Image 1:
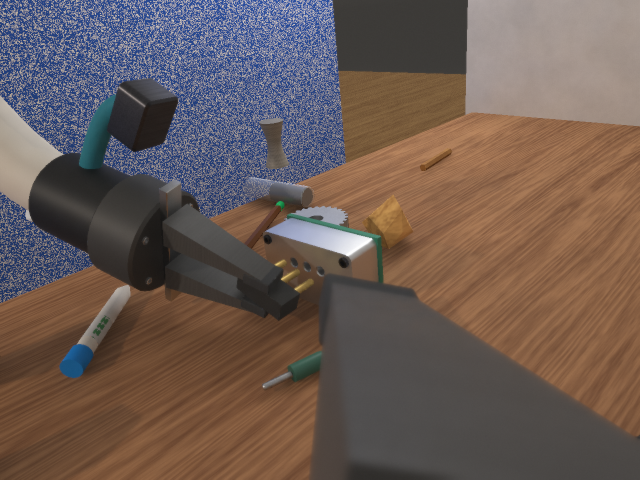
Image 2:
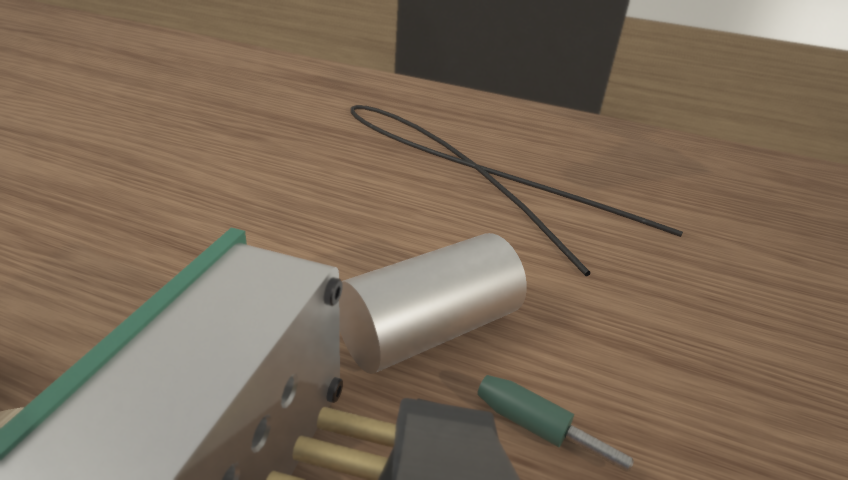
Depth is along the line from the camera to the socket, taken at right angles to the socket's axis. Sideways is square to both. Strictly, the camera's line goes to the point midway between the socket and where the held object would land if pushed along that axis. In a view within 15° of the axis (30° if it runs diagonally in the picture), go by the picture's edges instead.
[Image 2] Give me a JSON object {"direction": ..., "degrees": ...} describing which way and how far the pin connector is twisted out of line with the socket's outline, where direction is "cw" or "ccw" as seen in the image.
{"direction": "cw", "degrees": 20}
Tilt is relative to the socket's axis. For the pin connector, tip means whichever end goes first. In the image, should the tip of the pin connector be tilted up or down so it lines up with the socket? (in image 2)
up
